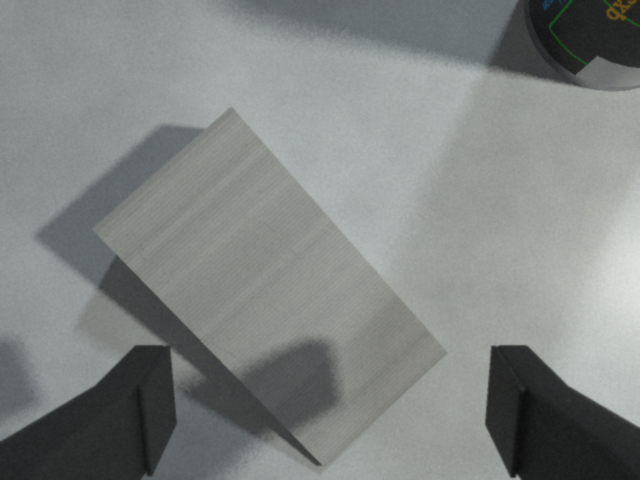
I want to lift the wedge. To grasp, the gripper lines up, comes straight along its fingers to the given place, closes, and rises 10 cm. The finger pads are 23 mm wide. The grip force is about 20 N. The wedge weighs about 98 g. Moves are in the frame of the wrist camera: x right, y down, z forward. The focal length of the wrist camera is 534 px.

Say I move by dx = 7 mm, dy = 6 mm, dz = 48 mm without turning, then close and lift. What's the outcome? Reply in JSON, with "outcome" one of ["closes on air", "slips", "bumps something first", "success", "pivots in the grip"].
{"outcome": "bumps something first"}

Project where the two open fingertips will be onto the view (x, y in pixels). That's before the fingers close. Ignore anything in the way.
[232, 366] and [465, 366]

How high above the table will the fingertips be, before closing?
9 mm

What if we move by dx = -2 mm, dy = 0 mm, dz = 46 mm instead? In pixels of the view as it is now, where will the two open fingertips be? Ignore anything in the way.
[203, 349] and [438, 349]
